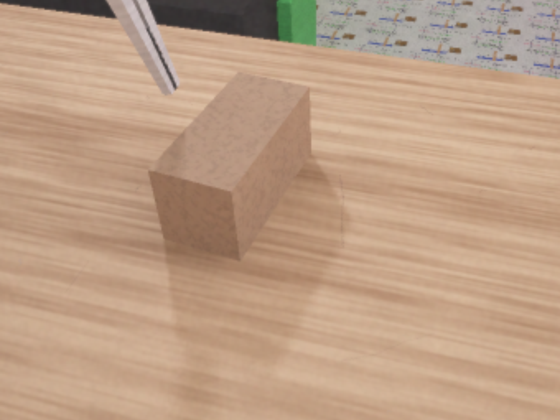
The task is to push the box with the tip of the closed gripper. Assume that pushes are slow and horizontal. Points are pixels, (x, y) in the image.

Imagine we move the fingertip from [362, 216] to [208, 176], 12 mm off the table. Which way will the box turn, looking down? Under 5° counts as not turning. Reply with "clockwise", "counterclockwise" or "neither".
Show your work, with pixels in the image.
In the image, it goes mostly left.
The center of mass is at [239, 160]. Projected to the push's height, it's at [240, 173].
The push's line passes below the center of mass.
Pushing left, below the center of mass, turns it clockwise.
Answer: clockwise
